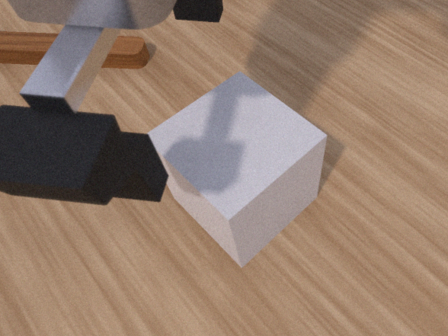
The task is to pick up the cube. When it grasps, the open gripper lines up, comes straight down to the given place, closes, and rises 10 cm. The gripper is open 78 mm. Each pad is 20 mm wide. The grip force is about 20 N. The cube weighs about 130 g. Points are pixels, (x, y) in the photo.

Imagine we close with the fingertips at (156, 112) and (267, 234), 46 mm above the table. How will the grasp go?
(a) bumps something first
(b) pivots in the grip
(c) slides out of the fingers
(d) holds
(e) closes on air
d
